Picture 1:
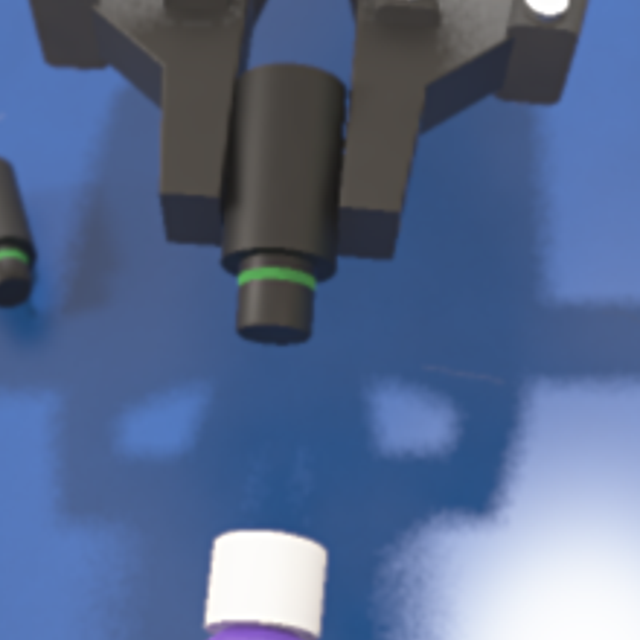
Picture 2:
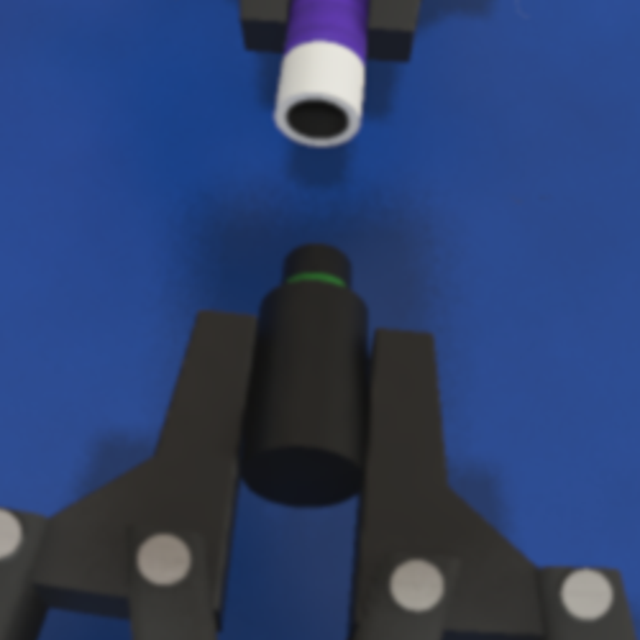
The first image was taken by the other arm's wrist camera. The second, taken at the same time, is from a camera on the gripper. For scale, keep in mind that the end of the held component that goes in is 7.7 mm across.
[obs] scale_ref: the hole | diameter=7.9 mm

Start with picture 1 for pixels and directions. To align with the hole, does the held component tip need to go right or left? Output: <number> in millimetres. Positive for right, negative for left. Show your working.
Tip at (273, 335), hole at (270, 549)
Gap along the axis ≈ 21.5 mm
Pushed straight in, it lands at (250, 543)
Its miss has a component of 20.6 px left
Scale that way ≈ 10.82 px/mm
Offset = 20.6 / 10.82 = 1.9 mm
Final answer: 1.9
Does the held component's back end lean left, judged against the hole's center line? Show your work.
Tip at (273, 335)
20 mm back along its center line: (287, 150)
If it were straight, that would be at (292, 166)
The difference has a component of 6.9 px left
At about 9.61 px/mm, that's 6.9 / 9.61 = 0.7 mm
Its back end leans asin(0.7 / 20) = 2° that way, so its tip points right
Final answer: yes
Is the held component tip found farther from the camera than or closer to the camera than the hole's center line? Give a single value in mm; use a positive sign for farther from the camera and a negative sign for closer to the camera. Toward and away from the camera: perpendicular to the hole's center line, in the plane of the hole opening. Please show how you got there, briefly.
Picture 1: tip at (273, 335), hole at (270, 549)
Picture 2: tip at (317, 265), hole at (317, 119)
Let g be the gap along the axis, d the offset away from picture 1's camera, and s the offset to the right in picture 1
s ≈ -1.9 mm
In picture 1 it looks 20.9 mm out along the axis: 0.96 g - 0.29 d = 20.9
In picture 2 it looks 15.9 mm out along the axis: 0.78 g + 0.63 d + 0.05 s = 15.9
Solving: g = 21.4 mm, d = -1.1 mm
Final answer: -1.1
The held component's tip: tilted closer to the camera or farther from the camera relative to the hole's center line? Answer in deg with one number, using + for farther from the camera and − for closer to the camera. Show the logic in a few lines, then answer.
Tip at (273, 335)
20 mm back along its center line: (287, 150)
If it were straight, that would be at (292, 166)
The difference has a component of 18.8 px closer to the camera
At about 5.37 px/mm, that's 18.8 / 5.37 = 3.5 mm
Its back end leans asin(3.5 / 20) = 10° that way, so its tip points farther from the camera
Final answer: 10
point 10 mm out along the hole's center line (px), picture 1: (280, 449)
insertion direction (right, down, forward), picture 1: [-0.09, 0.93, -0.35]
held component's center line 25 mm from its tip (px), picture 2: (303, 459)
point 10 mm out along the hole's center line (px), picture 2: (309, 185)
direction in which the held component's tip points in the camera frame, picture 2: [0.04, -0.66, 0.75]
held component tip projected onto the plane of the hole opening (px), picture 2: (333, 114)
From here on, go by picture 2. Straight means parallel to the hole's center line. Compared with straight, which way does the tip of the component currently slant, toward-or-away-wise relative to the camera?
Away from the camera
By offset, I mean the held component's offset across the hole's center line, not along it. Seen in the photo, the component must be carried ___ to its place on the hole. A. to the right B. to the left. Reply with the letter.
B
